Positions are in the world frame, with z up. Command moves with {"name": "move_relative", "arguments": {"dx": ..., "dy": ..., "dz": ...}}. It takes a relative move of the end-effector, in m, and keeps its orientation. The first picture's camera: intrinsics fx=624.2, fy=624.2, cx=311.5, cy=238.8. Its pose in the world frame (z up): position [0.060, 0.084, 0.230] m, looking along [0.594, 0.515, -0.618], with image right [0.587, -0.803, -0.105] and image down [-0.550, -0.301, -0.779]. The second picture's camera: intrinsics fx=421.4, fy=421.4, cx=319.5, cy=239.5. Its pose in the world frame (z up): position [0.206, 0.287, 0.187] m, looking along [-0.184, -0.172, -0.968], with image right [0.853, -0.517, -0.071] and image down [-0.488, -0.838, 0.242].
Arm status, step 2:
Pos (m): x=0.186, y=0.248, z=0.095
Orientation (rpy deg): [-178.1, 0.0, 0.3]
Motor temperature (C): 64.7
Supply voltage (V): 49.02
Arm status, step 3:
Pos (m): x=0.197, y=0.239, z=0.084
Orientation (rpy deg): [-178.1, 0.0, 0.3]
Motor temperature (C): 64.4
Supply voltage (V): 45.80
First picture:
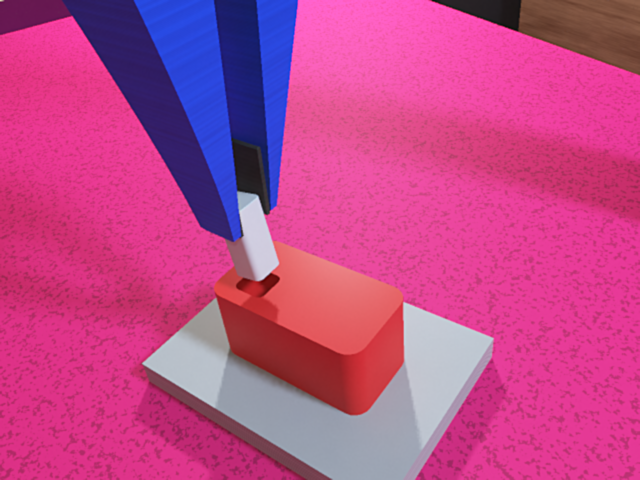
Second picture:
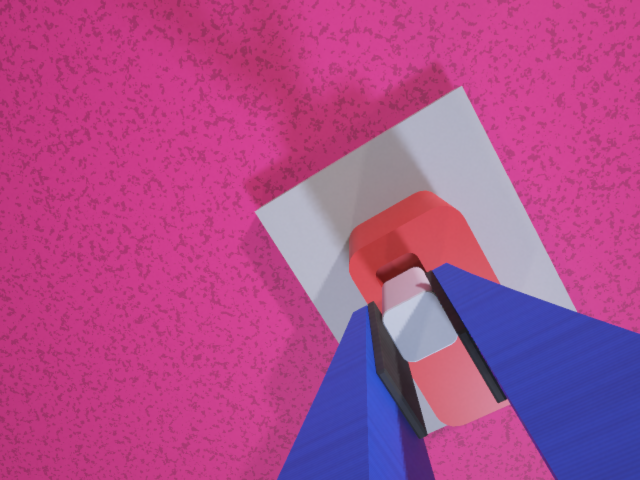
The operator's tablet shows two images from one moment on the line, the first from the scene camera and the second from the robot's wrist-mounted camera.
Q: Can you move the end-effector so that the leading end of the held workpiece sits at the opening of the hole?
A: {"name": "move_relative", "arguments": {"dx": 0.000, "dy": 0.002, "dz": -0.009}}

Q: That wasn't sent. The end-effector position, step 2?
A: x=0.186, y=0.248, z=0.095

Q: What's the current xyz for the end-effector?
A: x=0.197, y=0.239, z=0.084

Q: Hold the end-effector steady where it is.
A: {"name": "move_relative", "arguments": {"dx": 0.000, "dy": 0.000, "dz": 0.000}}
